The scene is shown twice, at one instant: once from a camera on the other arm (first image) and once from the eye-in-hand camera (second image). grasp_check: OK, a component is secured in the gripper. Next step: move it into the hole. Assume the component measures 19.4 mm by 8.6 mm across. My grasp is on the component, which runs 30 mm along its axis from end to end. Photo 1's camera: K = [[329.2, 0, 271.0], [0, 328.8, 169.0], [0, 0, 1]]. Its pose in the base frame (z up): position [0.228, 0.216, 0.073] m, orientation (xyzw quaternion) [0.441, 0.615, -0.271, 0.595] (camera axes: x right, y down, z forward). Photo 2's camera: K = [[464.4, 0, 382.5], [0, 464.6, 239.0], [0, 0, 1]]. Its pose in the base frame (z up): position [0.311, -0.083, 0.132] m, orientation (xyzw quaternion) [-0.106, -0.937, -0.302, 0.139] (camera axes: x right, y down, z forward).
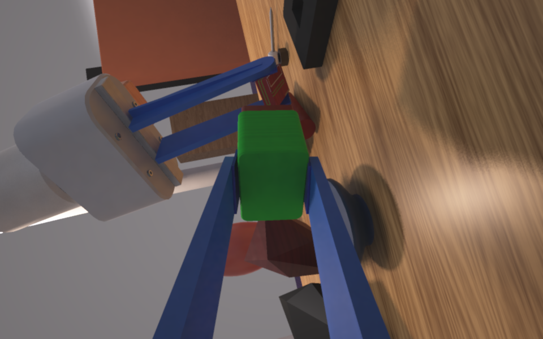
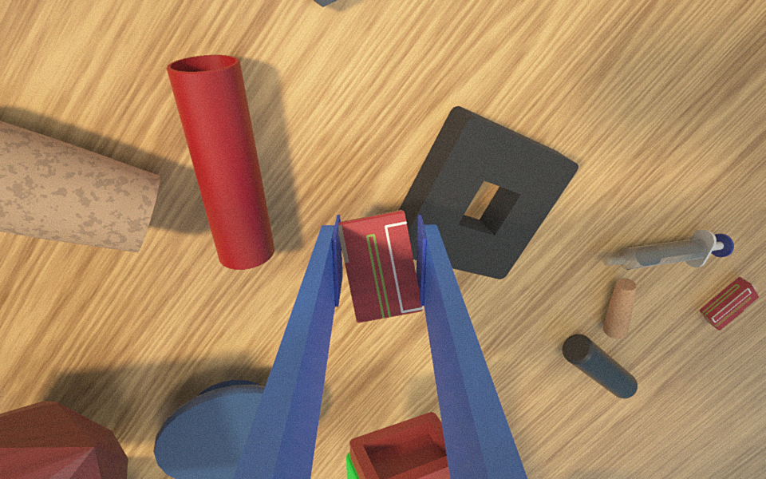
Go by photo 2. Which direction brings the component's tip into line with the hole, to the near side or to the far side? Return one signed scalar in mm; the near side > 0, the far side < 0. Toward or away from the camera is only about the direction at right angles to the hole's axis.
0.5

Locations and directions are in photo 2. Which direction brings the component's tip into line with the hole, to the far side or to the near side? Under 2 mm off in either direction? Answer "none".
none

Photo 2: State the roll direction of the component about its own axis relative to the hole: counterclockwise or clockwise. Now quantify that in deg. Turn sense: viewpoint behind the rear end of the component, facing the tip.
Clockwise, 23°

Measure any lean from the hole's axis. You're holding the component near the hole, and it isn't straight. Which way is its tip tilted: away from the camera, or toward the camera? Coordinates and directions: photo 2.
toward

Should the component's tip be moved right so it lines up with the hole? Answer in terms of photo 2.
Yes

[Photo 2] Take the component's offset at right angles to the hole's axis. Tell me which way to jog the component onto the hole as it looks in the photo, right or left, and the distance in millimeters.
Right, 6.0 millimeters

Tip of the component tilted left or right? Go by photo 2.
Right

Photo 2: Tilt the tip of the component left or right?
Left
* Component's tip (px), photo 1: (266, 94)
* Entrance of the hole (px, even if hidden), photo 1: (267, 136)
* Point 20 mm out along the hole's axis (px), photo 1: (264, 115)
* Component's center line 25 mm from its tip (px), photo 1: (277, 80)
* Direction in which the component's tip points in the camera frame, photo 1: [-0.30, 0.56, -0.77]
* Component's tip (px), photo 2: (390, 314)
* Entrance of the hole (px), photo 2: (406, 449)
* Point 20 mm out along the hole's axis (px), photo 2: (407, 405)
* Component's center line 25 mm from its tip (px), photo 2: (373, 231)
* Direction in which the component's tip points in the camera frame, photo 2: [0.19, 0.98, 0.10]
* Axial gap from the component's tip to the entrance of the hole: 54.8 mm
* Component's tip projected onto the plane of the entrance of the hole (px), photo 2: (389, 447)
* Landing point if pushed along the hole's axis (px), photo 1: (273, 145)
